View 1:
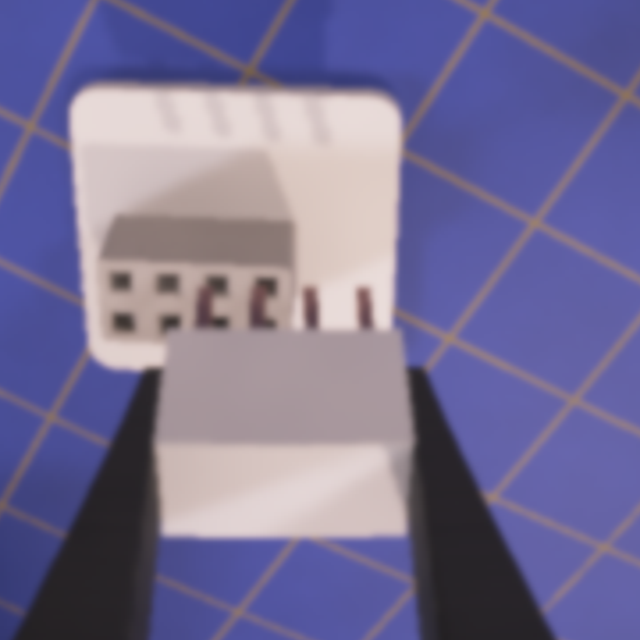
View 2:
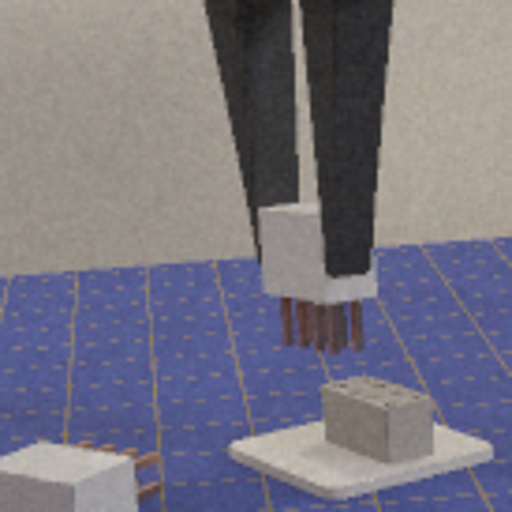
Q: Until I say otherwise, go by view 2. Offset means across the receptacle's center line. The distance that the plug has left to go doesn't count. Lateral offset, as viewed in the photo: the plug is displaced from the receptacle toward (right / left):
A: Left
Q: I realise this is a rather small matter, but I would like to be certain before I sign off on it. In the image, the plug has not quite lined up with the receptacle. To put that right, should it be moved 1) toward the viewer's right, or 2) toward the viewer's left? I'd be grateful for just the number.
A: 1
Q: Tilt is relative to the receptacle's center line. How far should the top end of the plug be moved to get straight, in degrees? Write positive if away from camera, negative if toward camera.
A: -5°
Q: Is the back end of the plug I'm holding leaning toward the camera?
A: No.
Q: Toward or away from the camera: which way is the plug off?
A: Away from the camera
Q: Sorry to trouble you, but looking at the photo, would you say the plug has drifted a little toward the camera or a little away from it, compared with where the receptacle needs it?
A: away
